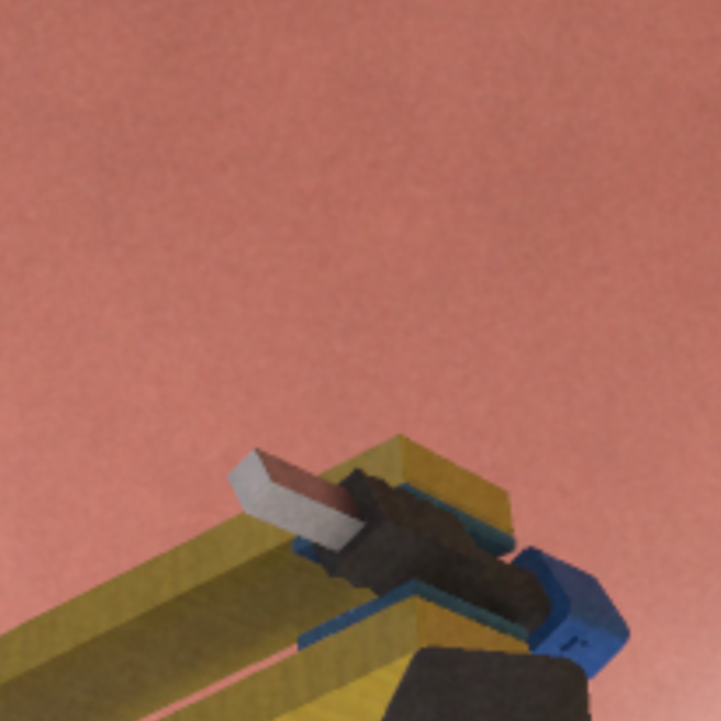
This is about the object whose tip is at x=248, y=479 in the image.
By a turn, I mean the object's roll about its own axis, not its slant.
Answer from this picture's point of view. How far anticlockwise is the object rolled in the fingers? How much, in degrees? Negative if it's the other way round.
22

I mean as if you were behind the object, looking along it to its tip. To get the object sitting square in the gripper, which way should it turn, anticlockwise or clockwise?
Anticlockwise
